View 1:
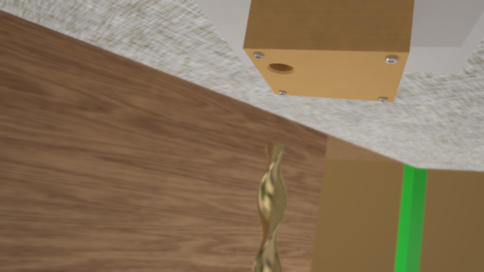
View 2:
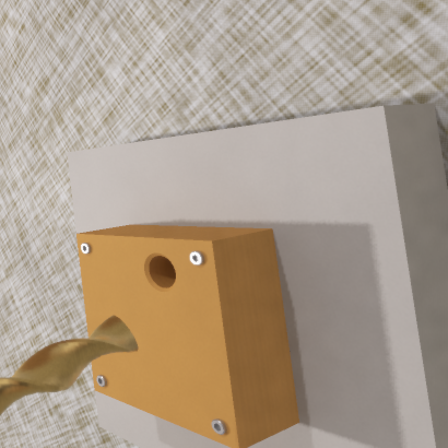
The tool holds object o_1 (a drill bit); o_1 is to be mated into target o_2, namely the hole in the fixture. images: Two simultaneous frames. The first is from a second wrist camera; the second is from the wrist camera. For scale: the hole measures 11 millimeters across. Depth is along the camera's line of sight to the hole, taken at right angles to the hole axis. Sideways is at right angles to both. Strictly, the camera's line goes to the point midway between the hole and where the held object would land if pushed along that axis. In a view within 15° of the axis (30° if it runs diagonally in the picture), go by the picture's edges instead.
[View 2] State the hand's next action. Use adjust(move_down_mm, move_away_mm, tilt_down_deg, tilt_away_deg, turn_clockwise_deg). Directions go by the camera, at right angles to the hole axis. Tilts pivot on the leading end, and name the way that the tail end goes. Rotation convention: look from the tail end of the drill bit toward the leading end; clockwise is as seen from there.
adjust(-14.3, 16.8, -7, 3, 0)
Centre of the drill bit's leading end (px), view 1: (275, 147)
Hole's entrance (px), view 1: (280, 69)
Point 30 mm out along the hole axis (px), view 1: (270, 132)
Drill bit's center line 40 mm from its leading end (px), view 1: (267, 258)
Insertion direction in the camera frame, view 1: [0.16, -0.97, 0.16]
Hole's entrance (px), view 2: (159, 272)
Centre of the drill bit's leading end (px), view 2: (124, 333)
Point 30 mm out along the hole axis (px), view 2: (93, 287)
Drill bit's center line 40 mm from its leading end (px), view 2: (14, 389)
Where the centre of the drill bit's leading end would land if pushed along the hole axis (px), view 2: (218, 306)
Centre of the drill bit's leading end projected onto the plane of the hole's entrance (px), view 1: (290, 50)

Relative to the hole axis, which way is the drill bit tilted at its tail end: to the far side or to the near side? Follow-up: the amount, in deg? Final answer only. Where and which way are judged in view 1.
Near side, 6.2 degrees

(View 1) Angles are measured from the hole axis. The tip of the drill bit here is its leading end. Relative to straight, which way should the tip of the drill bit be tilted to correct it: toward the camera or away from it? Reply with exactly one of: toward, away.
toward
